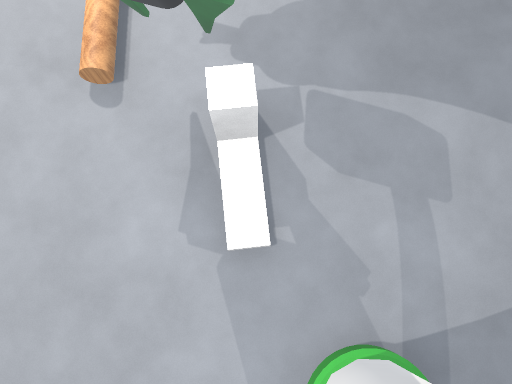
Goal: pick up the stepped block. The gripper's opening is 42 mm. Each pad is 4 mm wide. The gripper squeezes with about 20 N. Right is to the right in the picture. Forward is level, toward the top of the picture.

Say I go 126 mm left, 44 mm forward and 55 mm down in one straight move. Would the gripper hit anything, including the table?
Yes
